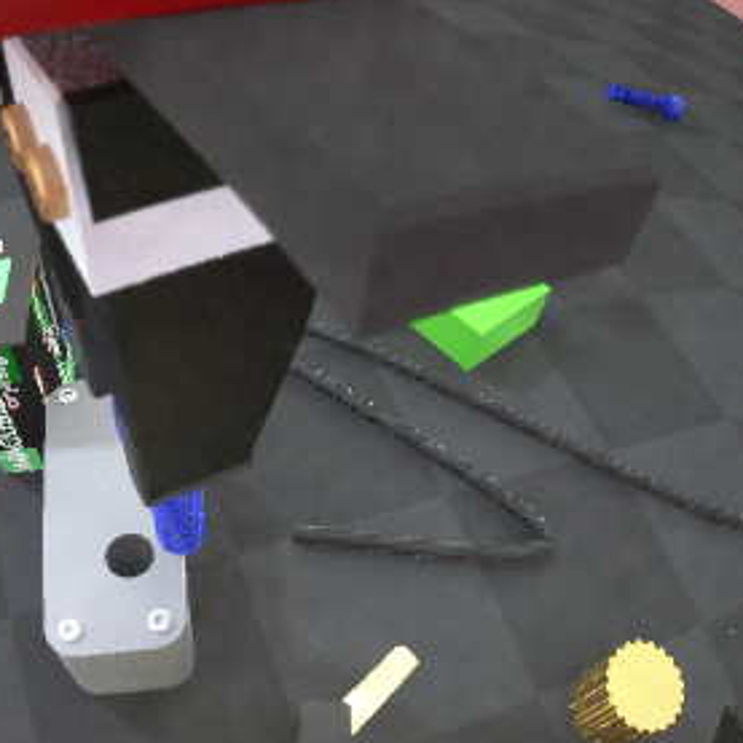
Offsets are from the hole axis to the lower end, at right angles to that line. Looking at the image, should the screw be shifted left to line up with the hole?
Yes
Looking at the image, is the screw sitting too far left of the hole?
No
